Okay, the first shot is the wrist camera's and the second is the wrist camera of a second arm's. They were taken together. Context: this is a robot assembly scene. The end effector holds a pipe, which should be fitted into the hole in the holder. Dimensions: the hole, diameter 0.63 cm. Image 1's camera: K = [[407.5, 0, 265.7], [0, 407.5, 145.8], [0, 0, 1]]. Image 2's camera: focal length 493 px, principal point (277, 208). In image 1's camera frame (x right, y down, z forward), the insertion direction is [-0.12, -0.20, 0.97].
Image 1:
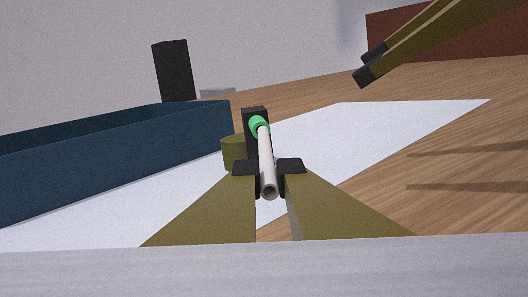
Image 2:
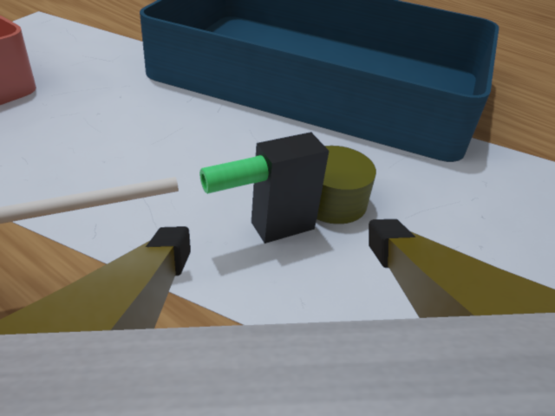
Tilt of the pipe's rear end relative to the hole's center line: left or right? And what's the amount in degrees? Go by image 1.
Left, 5°

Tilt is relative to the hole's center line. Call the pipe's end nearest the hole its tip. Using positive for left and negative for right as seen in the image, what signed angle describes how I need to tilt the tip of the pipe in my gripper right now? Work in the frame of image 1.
5°

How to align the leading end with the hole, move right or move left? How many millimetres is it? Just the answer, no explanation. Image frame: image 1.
Right, 0.2 mm

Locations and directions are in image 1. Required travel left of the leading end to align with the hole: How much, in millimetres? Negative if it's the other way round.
-0.2

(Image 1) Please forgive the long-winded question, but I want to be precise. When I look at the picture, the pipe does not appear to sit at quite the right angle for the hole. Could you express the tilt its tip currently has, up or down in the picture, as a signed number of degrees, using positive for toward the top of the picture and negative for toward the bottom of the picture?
+2°

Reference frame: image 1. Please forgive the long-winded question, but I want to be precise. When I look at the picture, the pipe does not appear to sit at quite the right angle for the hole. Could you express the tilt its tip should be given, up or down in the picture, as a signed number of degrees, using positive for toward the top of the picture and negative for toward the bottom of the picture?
-2°
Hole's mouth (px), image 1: (261, 130)
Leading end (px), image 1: (263, 131)
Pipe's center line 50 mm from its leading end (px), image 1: (265, 153)
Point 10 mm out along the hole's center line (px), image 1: (263, 133)
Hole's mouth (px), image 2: (203, 181)
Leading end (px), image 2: (176, 184)
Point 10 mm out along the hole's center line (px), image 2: (180, 186)
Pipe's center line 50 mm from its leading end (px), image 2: (42, 207)
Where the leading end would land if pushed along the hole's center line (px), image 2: (203, 178)
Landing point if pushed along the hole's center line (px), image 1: (260, 127)

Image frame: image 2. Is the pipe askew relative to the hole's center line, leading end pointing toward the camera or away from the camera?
Toward

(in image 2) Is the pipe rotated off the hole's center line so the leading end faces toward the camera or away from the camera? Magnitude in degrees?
Toward, 5°
